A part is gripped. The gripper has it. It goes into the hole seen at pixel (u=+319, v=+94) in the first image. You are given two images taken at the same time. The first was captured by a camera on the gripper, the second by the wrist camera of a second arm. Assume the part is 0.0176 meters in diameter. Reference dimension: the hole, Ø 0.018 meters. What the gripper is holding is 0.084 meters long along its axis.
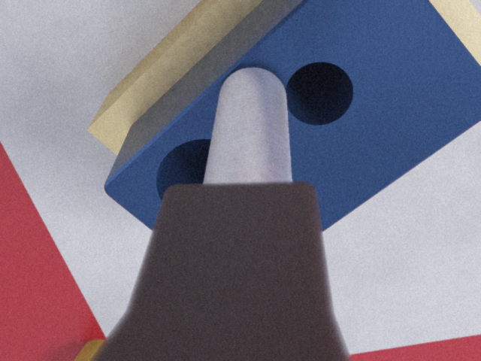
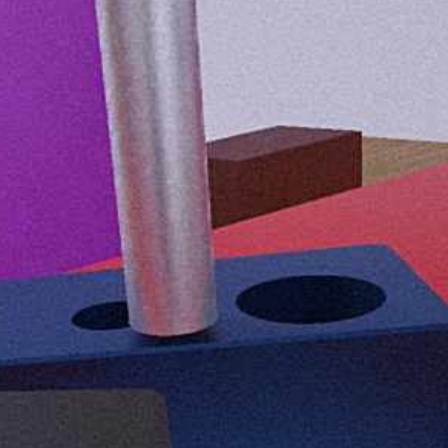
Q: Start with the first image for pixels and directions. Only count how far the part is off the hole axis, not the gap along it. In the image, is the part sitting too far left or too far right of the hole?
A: Left
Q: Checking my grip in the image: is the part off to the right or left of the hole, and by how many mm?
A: Left, 17.4 mm
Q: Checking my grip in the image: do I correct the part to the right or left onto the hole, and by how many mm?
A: Right, 17.4 mm
